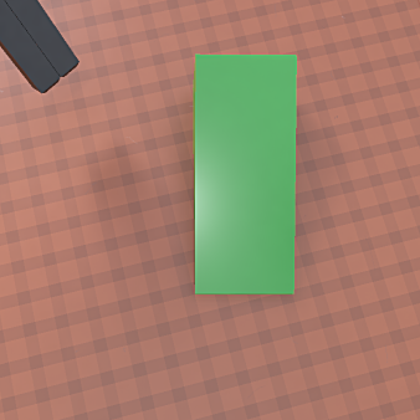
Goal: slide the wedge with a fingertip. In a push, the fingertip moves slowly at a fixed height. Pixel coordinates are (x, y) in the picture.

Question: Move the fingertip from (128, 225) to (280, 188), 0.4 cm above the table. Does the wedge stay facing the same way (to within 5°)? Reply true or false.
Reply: false
